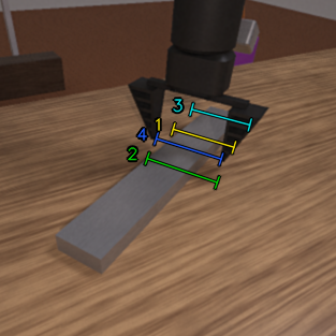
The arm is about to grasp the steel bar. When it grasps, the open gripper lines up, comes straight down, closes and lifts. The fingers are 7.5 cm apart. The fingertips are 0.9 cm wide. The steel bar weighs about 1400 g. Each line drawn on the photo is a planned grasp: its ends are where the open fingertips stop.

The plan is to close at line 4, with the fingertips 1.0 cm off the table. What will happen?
It swings in the fingers, since they grip too far from its center of mass.
